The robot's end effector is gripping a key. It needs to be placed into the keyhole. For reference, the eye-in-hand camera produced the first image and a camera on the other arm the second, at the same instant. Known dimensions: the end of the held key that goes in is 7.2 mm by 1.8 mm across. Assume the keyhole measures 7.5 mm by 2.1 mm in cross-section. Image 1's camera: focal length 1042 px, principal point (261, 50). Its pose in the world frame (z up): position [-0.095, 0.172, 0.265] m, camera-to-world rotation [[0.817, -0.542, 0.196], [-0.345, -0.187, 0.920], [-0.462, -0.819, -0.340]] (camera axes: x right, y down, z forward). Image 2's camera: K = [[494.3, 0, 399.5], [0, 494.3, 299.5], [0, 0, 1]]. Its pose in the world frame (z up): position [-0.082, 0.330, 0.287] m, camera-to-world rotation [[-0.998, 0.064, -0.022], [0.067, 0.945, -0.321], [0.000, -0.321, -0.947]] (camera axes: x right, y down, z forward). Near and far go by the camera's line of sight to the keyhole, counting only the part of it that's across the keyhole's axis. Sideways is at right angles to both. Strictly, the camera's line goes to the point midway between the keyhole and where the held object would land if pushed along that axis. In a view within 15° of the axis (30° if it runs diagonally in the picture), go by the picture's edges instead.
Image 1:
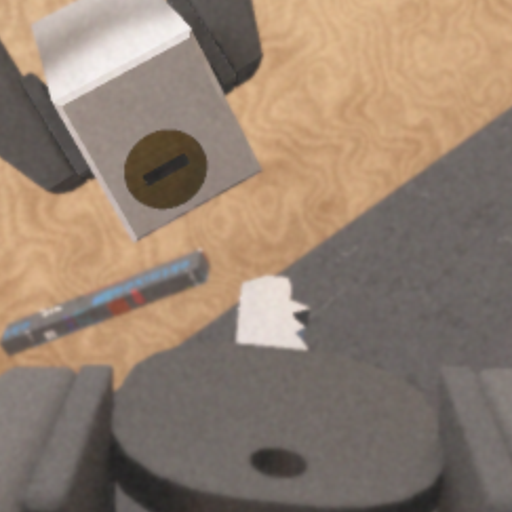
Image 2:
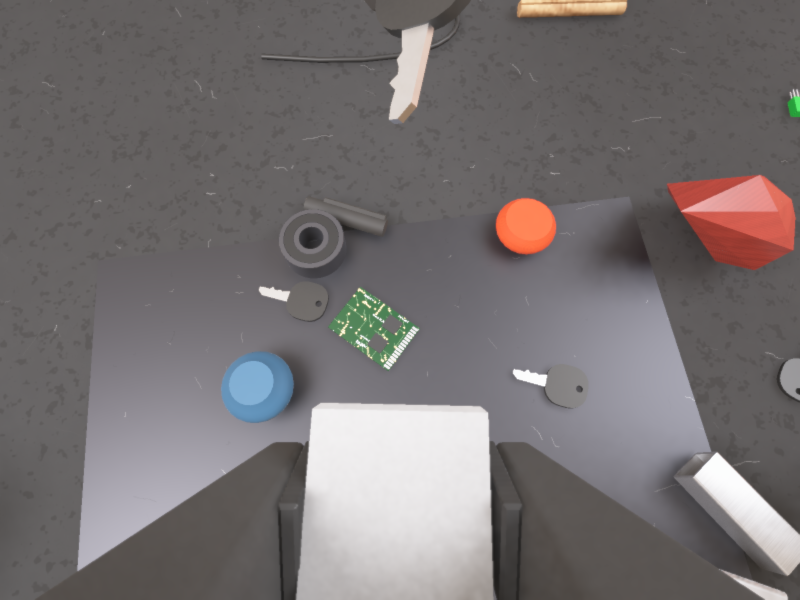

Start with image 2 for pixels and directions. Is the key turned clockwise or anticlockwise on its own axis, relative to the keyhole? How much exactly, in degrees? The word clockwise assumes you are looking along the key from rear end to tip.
32 degrees clockwise
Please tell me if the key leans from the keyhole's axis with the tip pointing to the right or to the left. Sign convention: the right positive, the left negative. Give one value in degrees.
-11
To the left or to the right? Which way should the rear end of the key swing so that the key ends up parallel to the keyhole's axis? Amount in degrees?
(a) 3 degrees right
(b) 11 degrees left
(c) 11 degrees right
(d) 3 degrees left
b
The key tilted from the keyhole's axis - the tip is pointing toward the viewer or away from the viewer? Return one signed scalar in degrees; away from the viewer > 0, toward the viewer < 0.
14
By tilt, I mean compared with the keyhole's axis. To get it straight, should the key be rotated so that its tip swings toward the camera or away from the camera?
Toward the camera
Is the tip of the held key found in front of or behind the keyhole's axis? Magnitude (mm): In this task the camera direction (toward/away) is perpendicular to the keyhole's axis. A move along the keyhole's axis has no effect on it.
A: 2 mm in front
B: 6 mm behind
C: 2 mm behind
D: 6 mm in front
D
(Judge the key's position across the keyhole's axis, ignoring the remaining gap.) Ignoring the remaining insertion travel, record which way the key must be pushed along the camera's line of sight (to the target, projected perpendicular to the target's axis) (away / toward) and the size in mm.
Away, 6 mm
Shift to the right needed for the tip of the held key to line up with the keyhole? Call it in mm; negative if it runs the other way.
5
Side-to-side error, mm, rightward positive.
-5 mm
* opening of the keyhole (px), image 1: (166, 169)
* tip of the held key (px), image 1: (276, 285)
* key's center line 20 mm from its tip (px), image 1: (276, 367)
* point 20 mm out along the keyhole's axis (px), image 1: (192, 220)
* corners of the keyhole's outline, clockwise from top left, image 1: (141, 175), (184, 152), (190, 163), (147, 186)
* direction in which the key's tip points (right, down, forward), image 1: [0.01, -0.13, 0.99]
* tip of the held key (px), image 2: (396, 121)
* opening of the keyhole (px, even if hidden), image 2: (416, 417)
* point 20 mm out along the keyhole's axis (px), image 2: (418, 304)
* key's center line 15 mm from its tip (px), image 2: (412, 48)
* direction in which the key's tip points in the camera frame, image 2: [-0.21, 0.97, -0.08]
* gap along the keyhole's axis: 55 mm
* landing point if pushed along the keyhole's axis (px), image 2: (384, 413)
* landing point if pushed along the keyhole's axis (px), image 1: (175, 122)
